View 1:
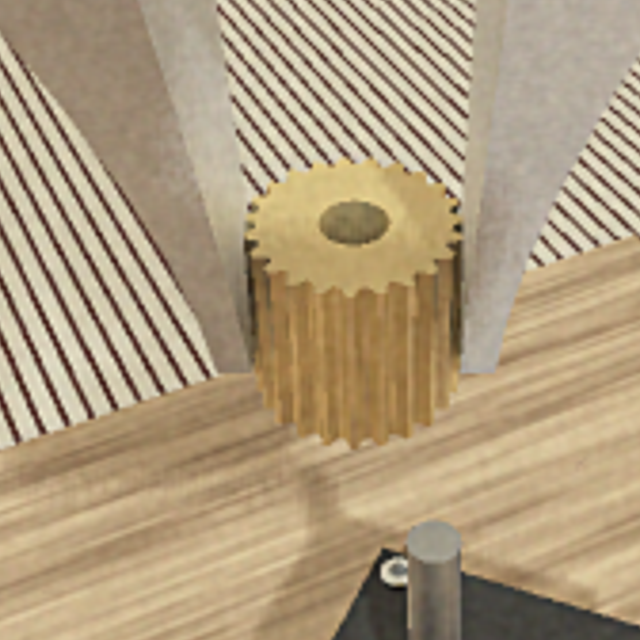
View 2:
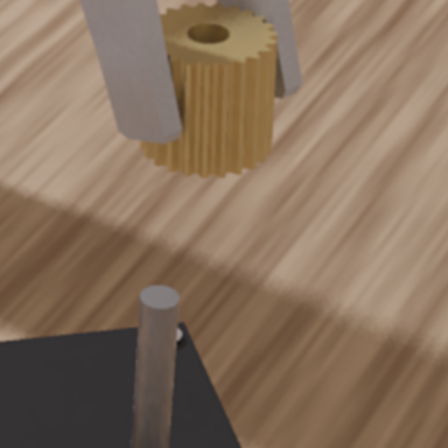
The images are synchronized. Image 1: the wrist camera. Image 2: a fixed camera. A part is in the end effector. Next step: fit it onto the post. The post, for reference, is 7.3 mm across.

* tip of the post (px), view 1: (434, 541)
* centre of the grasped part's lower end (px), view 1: (357, 373)
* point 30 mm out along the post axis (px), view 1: (432, 370)
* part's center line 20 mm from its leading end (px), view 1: (354, 241)
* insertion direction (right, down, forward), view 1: [0.02, 0.77, 0.64]
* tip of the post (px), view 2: (159, 296)
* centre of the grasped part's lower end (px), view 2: (205, 143)
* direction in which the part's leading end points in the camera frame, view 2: [0.05, 0.87, 0.48]
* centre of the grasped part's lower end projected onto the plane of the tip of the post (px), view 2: (195, 280)
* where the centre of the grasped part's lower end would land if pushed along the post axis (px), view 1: (366, 545)

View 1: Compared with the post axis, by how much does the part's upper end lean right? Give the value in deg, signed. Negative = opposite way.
1.2

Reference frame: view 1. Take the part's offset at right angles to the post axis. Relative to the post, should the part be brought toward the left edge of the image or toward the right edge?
It should be brought toward the right edge.

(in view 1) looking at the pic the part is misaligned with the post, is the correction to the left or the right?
to the right

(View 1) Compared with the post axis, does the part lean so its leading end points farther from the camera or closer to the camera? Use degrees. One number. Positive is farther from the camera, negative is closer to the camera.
2.3

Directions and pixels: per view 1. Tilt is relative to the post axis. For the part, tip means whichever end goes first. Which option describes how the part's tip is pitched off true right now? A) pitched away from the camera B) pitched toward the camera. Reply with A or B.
A
